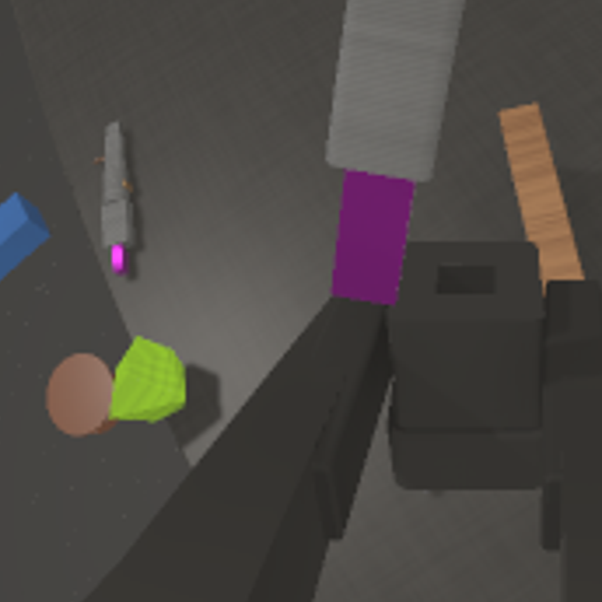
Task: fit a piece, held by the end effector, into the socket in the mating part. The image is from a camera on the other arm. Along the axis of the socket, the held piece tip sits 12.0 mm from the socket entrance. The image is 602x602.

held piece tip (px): (366, 284)
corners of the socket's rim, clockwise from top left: (439, 263), (494, 263), (495, 293), (437, 293)
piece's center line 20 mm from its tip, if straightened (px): (350, 87)
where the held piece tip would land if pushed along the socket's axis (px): (377, 380)

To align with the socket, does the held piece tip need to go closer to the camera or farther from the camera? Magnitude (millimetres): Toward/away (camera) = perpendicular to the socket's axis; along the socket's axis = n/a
farther, 19 mm

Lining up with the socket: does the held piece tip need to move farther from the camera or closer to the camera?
farther

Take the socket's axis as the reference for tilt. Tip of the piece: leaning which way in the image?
Left

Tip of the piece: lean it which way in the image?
Right

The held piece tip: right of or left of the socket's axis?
left
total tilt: 11.5°
